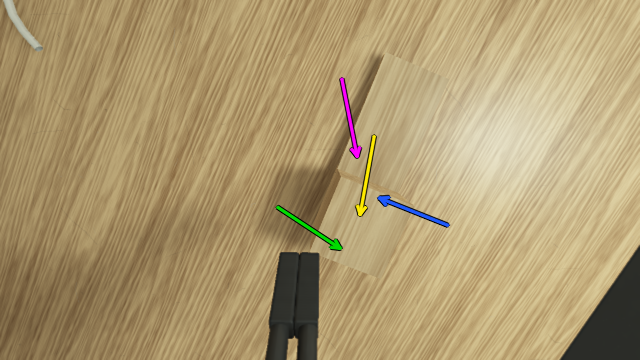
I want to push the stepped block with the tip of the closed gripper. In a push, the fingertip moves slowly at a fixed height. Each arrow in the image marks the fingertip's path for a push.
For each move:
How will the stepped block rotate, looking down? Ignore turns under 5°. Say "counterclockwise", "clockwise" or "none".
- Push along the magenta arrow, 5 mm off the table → clockwise
